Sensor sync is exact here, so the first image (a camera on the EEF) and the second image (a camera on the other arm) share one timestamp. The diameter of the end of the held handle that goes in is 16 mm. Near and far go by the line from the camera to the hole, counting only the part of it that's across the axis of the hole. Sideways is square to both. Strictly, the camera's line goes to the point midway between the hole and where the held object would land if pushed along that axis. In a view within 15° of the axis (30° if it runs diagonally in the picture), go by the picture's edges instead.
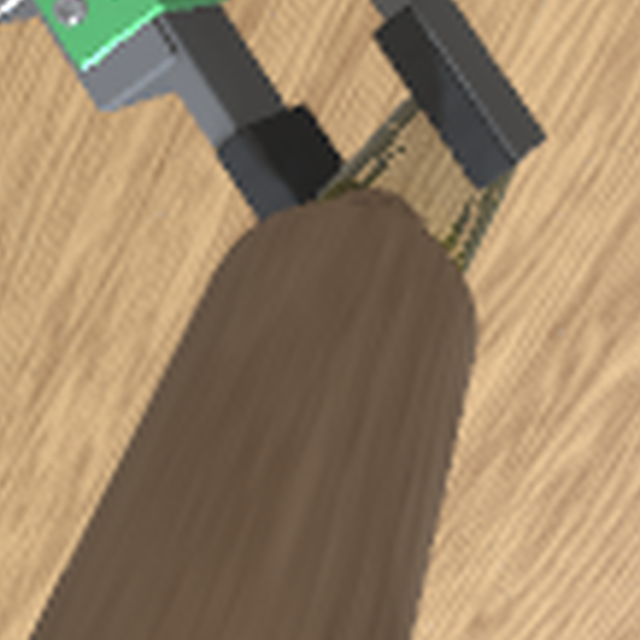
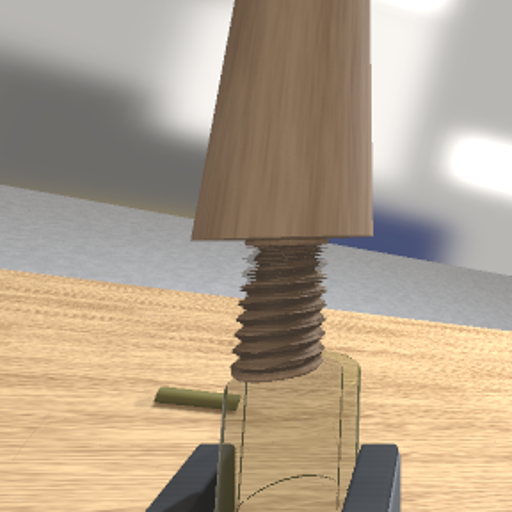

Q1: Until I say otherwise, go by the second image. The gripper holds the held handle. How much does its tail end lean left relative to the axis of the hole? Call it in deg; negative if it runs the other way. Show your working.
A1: Tip at (278, 368)
50 mm back along its center line: (299, 108)
If it were straight, that would be at (294, 99)
The difference has a component of 4.8 px right
At about 5.18 px/mm, that's 4.8 / 5.18 = 0.9 mm
Its tail end leans asin(0.9 / 50) = 1° that way, so its tip points left
Answer: -1
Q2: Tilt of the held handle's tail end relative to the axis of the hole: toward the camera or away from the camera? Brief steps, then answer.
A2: If it were straight, the held handle would be seen about 69° from end-on
It's seen about 76° from end-on
Its tail end leans 76 - 69 = 7° away from the camera, so its tip points toward the camera
Answer: Away
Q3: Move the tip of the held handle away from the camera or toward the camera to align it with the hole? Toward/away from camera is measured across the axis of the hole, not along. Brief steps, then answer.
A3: The second image: tip at (278, 368), hole at (296, 375)
The first image: tip at (372, 239), hole at (377, 259)
Let g be the gap along the axis, d the offset away from the second image's camera, and s the offset to the right in the second image
s ≈ -3.1 mm
In the second image it looks 1.4 mm out along the axis: 0.93 g + 0.38 d + 0.01 s = 1.4
In the first image it looks -2.0 mm across the axis (right is positive): 1.0 d + 0.03 s = -2.0
Solving: g = 2.3 mm, d = -1.9 mm
Answer: Away
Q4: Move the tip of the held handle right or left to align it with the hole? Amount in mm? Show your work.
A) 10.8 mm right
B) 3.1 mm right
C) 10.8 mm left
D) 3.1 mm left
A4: Tip at (278, 368), hole at (296, 375)
Gap along the axis ≈ 2.3 mm
Pushed straight in, it lands at (277, 382)
Its miss has a component of 18.7 px left
Scale that way ≈ 5.94 px/mm
Offset = 18.7 / 5.94 = 3.1 mm
Answer: B
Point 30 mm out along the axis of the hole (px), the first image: (306, 363)
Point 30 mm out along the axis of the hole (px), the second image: (304, 212)
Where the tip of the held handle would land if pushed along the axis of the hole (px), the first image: (377, 233)
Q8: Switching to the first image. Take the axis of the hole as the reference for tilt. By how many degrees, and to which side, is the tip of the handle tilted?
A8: 6° to the left
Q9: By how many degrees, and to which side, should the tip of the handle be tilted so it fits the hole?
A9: 6° to the right
